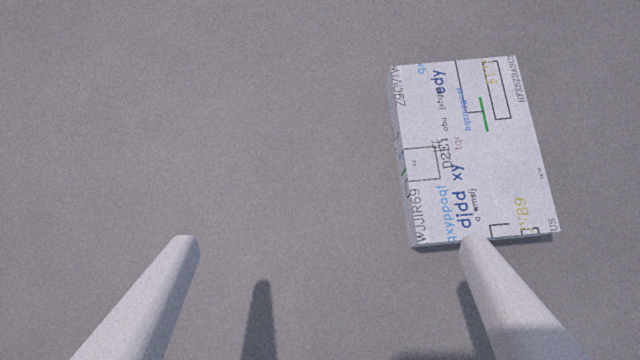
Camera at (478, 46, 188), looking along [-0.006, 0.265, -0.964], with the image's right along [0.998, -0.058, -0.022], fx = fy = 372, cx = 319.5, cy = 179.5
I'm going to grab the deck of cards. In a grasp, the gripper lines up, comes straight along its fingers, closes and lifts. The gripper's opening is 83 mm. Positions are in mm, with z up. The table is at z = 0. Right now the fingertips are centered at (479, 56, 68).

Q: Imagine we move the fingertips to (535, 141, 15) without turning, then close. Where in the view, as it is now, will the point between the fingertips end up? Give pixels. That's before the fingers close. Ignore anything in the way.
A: (427, 83)

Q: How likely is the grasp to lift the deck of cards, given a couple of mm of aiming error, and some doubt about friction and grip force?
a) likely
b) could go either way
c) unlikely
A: c
